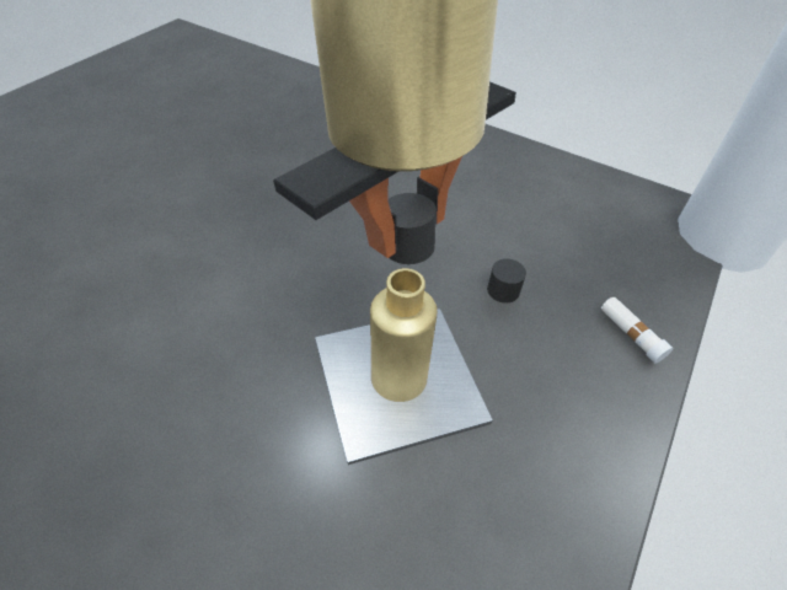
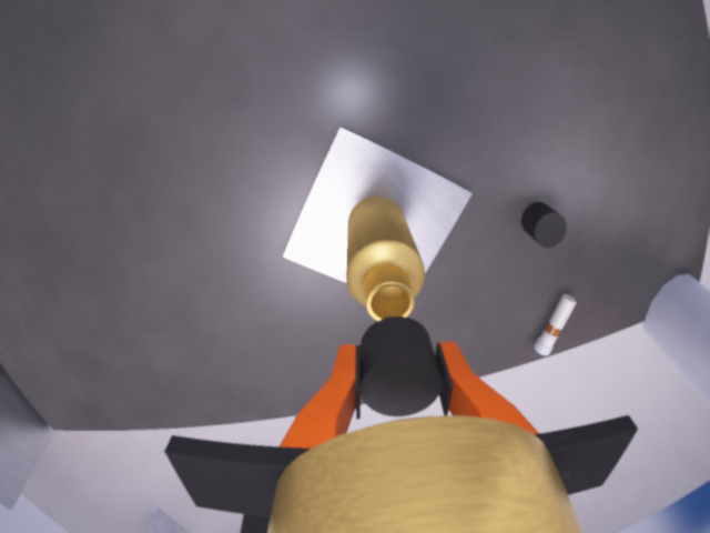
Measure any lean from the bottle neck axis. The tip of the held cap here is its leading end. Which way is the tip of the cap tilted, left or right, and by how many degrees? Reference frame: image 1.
Right, 4 degrees
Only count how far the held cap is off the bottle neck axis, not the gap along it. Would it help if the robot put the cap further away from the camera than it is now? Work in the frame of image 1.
Yes
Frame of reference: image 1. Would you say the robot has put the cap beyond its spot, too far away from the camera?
No
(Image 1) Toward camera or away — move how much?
0.9 mm away from the camera.
